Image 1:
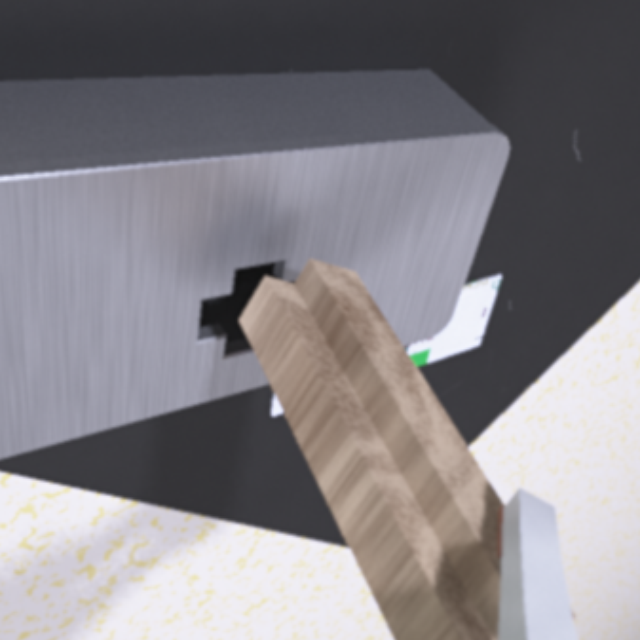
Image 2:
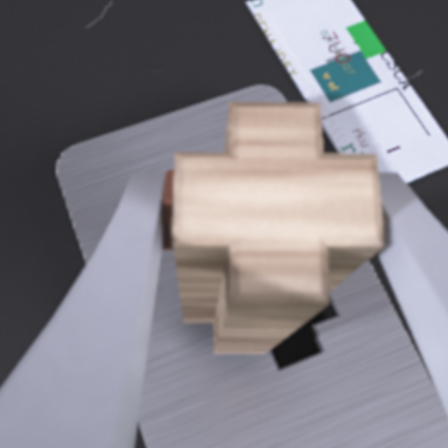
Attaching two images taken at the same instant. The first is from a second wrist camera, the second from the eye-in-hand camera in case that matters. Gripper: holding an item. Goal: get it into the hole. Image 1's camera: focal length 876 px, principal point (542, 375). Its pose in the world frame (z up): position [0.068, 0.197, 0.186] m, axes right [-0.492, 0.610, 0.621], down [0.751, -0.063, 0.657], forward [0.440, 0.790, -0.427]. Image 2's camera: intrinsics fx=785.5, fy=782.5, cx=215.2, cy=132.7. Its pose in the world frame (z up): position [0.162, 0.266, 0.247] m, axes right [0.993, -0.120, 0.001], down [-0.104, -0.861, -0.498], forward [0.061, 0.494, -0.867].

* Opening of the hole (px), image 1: (255, 310)
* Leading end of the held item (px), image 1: (302, 307)
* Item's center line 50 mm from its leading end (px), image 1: (386, 456)
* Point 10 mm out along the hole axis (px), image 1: (274, 335)
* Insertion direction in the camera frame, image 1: [-0.62, -0.66, 0.43]
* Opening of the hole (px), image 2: (280, 311)
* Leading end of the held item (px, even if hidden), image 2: (238, 298)
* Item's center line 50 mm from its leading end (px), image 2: (251, 264)
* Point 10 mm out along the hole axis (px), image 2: (283, 299)
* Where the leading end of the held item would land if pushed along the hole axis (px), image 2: (237, 314)
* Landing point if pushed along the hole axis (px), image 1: (274, 272)
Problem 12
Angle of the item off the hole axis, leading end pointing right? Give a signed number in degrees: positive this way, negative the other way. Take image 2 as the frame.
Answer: -3
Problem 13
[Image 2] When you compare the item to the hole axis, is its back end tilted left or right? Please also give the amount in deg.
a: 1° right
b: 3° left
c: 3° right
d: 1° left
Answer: c
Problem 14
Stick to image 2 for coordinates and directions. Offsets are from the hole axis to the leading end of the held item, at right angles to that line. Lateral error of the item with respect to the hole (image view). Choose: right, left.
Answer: Left
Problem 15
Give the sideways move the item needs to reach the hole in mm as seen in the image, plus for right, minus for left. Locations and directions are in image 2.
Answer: +11 mm
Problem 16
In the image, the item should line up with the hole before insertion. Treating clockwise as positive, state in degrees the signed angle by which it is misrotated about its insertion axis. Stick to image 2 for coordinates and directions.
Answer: +21°
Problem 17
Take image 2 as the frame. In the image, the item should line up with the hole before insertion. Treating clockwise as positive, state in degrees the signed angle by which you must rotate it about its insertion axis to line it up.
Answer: -21°
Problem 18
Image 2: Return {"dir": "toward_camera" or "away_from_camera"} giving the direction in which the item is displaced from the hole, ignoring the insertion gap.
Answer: {"dir": "toward_camera"}
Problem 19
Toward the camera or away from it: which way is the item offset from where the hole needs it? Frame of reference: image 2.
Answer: Toward
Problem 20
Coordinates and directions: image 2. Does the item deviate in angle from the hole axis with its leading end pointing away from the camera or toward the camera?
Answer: Away
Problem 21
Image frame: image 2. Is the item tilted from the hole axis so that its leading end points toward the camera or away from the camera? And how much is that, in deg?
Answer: Away, 10°
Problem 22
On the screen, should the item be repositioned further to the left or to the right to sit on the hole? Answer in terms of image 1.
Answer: It should be repositioned further to the left.
